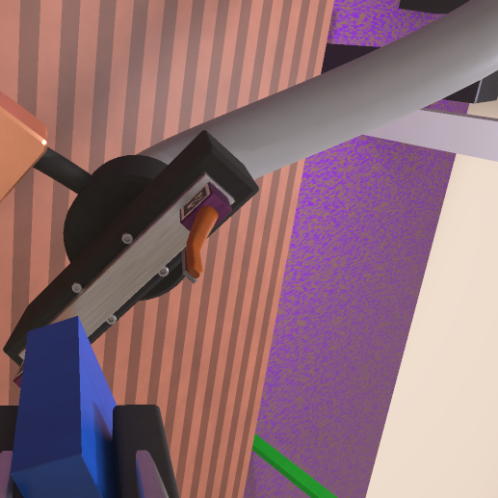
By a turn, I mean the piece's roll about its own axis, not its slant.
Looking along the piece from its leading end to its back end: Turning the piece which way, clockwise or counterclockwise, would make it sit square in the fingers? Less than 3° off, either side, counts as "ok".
Counterclockwise
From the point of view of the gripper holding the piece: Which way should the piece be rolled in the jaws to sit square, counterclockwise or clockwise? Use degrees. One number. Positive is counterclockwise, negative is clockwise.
-19.9
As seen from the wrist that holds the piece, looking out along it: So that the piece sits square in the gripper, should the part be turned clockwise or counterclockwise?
Clockwise
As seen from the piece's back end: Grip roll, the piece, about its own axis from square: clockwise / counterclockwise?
Counterclockwise
